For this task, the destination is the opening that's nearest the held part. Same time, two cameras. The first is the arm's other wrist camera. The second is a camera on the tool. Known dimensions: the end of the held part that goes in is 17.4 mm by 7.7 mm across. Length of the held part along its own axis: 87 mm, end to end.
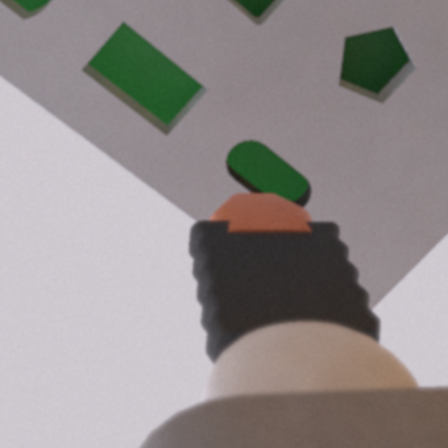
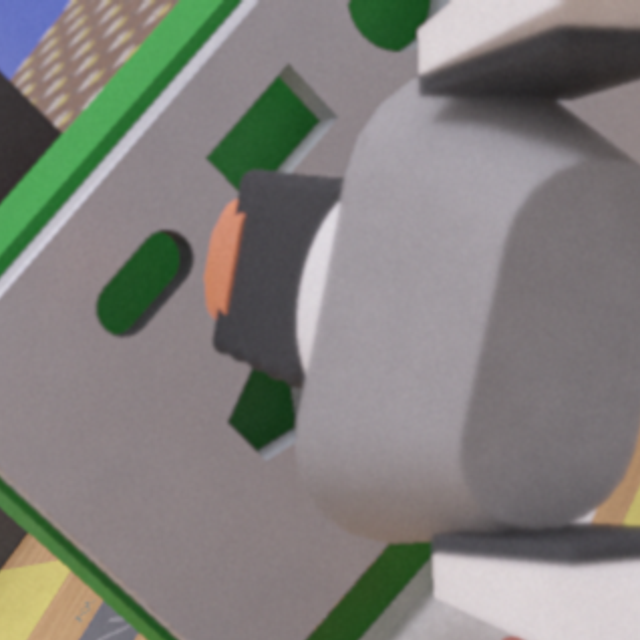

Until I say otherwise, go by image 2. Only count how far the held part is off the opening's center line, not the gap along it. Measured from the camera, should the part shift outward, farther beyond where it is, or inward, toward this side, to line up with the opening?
Inward
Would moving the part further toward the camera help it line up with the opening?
Yes
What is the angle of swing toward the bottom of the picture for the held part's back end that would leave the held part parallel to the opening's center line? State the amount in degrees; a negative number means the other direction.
-5
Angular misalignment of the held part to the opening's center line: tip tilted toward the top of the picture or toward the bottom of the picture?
Up
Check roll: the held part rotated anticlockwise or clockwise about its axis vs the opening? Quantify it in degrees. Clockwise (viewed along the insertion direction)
36 degrees anticlockwise
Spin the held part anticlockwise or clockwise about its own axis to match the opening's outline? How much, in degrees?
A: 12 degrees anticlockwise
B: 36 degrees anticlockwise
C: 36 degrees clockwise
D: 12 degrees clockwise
C
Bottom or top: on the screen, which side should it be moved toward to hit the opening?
bottom
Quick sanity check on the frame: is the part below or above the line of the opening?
Above
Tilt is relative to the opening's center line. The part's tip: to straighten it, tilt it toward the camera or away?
Toward, by 5°.
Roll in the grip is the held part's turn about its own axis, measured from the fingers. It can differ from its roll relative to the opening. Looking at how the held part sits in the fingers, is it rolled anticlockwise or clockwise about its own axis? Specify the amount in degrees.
9 degrees clockwise
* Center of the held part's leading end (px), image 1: (254, 204)
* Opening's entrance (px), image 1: (269, 177)
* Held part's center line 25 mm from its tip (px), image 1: (279, 286)
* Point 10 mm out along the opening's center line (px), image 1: (272, 199)
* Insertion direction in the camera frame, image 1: [-0.15, -0.38, 0.91]
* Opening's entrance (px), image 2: (144, 283)
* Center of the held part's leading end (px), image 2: (222, 257)
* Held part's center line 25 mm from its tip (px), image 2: (290, 275)
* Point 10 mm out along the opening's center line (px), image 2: (170, 284)
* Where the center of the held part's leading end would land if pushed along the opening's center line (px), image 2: (167, 257)
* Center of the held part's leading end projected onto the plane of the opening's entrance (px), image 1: (248, 161)
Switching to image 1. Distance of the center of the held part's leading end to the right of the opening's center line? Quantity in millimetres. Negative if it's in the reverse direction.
-3.4
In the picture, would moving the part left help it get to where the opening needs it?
No
